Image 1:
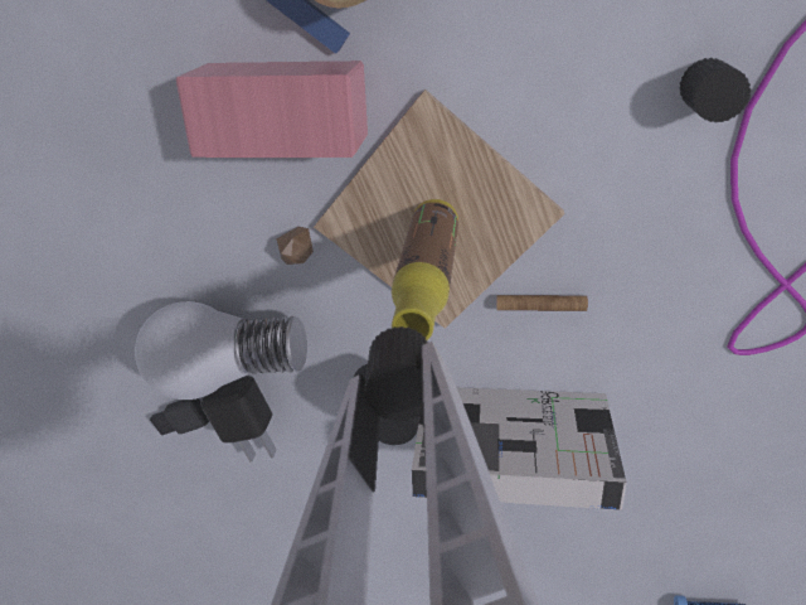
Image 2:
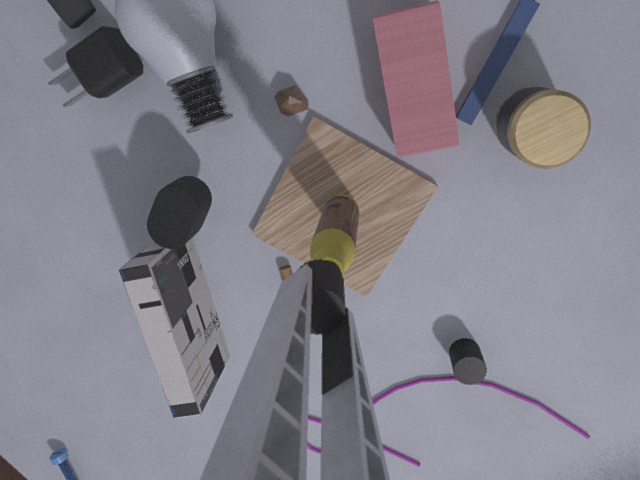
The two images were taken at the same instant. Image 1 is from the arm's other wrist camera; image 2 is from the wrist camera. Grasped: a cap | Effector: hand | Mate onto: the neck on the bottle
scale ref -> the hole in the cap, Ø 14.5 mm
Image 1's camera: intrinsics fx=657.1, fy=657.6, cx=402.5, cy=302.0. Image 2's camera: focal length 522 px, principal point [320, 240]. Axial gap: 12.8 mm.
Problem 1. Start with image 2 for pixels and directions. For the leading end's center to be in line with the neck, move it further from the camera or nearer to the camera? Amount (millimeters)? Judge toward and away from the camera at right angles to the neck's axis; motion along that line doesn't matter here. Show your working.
Image 2: leading end at [318, 281], neck at [327, 272]
Image 1: leading end at [400, 354], neck at [412, 327]
Let g be the gap along the axis, d the offset away from image 2's camera, and s the offset to the right in image 2
s ≈ -2.3 mm
In image 2 it looks 3.8 mm out along the axis: 0.4 g + 0.92 d + 0.01 s = 3.8
In image 1 it looks 8.4 mm out along the axis: 0.53 g + 0.19 d - 0.82 s = 8.4
Solving: g = 12.8 mm, d = -1.4 mm
Final answer: further, 1.4 mm

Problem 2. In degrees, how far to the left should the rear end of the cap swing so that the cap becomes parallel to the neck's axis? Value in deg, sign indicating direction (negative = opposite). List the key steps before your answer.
Leading end at [318, 281]
20 mm back along its center line: [318, 310]
If it were straight, that would be at [312, 305]
The difference has a component of 6.8 px to the right
At about 2.96 px/mm, that's 6.8 / 2.96 = 2.3 mm
Its rear end leans asin(2.3 / 20) = 7° that way, so its leading end points to the left
Final answer: 7

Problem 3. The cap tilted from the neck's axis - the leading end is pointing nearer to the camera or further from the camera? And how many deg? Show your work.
Leading end at [318, 281]
20 mm back along its center line: [318, 310]
If it were straight, that would be at [312, 305]
The difference has a component of 4.1 px further from the camera
At about 2.65 px/mm, that's 4.1 / 2.65 = 1.5 mm
Its rear end leans asin(1.5 / 20) = 4° that way, so its leading end points nearer to the camera
Final answer: nearer, 4°

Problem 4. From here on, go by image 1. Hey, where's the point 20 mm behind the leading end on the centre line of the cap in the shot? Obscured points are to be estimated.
[399, 391]

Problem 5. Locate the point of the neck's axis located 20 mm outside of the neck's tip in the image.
[404, 364]

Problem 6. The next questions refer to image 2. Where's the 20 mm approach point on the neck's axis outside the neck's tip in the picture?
[322, 294]

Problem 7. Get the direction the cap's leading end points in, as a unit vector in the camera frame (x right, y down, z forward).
[0.01, -0.42, 0.91]

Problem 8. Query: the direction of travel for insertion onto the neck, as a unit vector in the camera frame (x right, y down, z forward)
[0.10, -0.33, 0.94]

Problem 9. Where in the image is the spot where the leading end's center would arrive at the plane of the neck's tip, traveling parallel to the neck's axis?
[322, 268]

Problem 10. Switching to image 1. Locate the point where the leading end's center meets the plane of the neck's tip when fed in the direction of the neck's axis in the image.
[405, 331]

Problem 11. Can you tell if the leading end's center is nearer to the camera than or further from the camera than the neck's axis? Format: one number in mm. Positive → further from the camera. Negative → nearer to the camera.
2.0

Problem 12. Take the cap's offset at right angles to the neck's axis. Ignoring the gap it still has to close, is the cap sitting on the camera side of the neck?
No

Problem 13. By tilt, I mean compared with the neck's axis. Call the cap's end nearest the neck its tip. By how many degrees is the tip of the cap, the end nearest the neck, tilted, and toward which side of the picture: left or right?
6° to the left
